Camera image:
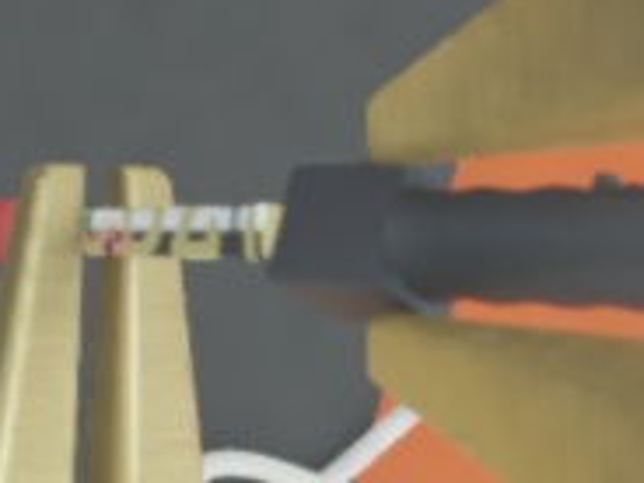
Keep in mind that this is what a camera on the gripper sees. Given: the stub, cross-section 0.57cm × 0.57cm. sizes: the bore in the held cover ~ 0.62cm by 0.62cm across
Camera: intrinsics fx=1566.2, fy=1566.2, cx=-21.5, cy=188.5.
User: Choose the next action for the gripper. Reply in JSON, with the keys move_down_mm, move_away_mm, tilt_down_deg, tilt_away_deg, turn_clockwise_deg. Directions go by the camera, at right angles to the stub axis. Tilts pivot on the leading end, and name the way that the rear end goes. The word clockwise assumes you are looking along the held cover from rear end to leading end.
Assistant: {"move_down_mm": -1.1, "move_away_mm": 3.4, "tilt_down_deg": 0, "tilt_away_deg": -14, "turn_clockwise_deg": -22}
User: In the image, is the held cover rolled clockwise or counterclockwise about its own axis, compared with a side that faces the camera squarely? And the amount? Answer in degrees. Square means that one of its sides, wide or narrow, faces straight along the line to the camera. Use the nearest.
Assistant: clockwise, 22 degrees
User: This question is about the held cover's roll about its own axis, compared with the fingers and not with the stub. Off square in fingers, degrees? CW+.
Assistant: +22°
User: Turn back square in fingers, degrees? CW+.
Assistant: -22°
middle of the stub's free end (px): [276, 232]
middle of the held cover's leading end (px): [312, 243]
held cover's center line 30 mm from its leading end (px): [604, 248]
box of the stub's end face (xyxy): [254, 205, 298, 260]
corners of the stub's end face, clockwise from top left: [254, 205], [298, 206], [298, 260], [254, 260]
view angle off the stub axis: 37 degrees
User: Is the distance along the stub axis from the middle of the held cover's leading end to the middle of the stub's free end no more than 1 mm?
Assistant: no
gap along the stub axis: 10.4 mm
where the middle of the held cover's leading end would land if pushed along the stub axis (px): [249, 242]
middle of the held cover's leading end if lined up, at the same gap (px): [340, 233]
